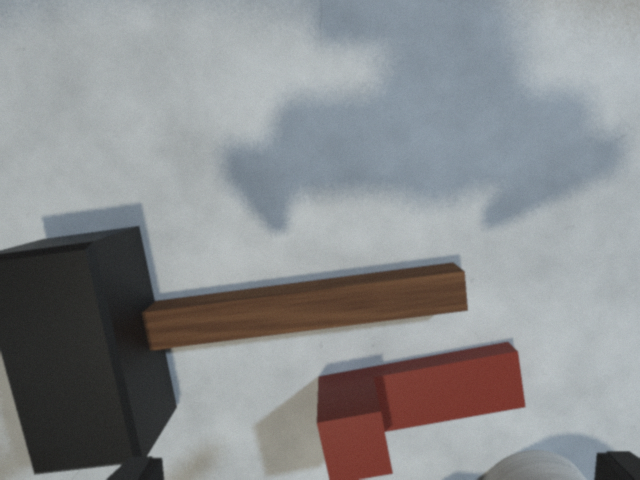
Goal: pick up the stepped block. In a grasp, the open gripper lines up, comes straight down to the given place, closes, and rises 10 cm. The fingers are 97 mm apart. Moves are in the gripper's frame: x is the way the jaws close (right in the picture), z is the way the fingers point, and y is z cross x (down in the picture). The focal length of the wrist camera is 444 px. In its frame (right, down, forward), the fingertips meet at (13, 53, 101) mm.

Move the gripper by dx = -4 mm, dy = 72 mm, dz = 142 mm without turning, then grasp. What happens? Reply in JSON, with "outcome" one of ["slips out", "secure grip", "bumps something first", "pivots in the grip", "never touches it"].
{"outcome": "secure grip"}

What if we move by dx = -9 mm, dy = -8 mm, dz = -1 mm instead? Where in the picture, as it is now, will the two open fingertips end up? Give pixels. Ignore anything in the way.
(121, 449) and (559, 444)

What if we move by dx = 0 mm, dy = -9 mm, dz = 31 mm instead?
(200, 374) and (532, 369)

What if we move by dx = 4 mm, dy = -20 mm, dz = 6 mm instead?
(186, 383) and (603, 377)

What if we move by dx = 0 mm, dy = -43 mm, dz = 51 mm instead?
(210, 249) and (510, 243)
